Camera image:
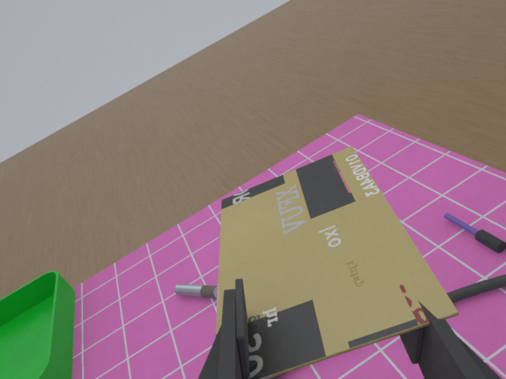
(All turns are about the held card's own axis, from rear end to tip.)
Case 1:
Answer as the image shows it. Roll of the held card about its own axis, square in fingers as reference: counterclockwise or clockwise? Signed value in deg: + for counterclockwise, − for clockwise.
19
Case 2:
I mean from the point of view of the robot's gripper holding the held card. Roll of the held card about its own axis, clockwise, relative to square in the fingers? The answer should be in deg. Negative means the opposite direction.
-19
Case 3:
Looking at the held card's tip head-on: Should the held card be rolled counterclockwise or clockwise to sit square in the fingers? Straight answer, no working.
counterclockwise
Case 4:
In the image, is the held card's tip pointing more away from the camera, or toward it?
away
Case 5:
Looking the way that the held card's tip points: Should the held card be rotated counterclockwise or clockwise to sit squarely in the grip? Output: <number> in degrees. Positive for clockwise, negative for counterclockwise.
19
